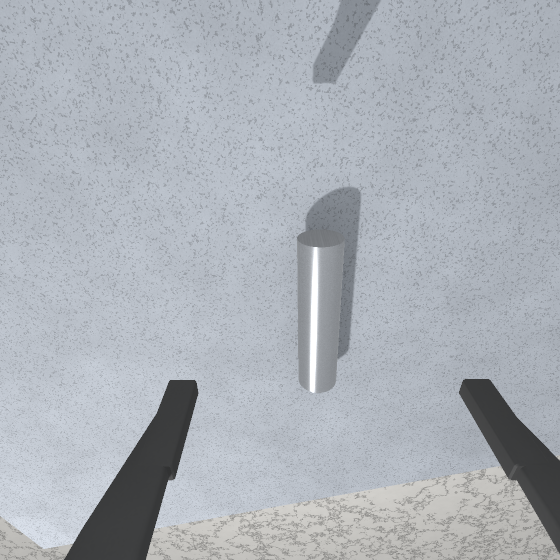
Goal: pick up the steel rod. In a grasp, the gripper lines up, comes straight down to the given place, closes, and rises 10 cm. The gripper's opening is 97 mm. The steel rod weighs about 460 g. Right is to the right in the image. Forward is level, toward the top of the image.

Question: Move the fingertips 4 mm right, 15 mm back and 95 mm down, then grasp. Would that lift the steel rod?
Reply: Yes
